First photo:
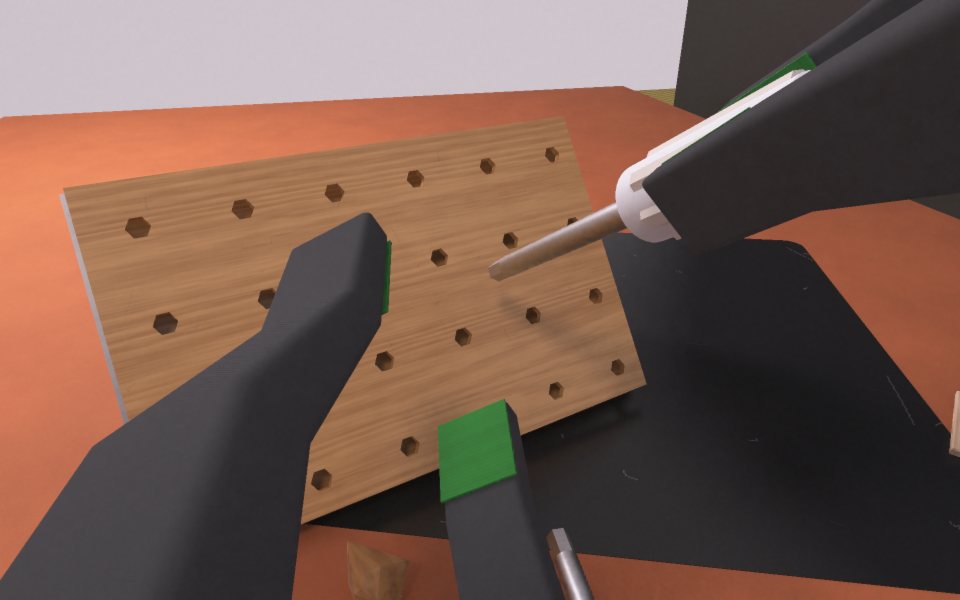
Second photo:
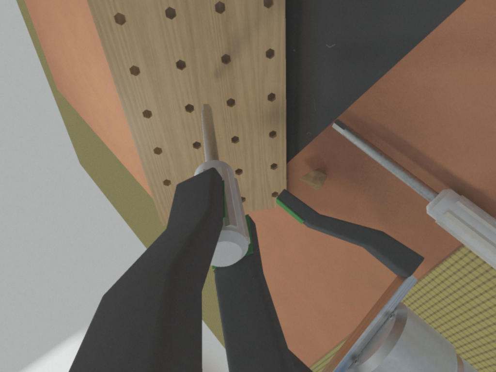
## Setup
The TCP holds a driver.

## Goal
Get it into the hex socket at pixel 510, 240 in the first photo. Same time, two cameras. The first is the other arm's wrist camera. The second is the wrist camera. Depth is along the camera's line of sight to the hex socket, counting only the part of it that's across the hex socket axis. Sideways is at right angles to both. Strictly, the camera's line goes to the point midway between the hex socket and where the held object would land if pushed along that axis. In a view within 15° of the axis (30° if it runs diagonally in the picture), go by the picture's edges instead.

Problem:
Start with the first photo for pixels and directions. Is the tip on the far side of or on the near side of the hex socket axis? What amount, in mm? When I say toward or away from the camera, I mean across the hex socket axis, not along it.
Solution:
27 mm to the near side
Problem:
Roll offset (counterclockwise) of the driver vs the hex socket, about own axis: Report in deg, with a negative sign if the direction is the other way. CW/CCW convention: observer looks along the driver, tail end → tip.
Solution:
22.9
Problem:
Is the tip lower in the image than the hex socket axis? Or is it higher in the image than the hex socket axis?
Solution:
Lower
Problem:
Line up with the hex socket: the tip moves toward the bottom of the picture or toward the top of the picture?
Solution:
Up
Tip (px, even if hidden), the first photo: (496, 271)
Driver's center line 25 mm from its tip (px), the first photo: (528, 257)
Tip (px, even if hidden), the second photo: (206, 108)
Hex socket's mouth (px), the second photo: (180, 65)
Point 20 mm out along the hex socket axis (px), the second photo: (180, 73)
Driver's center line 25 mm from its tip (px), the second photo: (207, 123)
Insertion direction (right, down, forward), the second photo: [-0.15, -0.60, 0.79]
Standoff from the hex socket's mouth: 25 mm
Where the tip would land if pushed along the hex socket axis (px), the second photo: (204, 94)
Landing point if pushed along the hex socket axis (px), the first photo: (469, 284)
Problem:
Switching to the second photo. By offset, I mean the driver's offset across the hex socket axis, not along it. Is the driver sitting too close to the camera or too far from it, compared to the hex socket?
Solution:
Too far
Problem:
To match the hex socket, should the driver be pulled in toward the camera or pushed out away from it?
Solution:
Pulled in
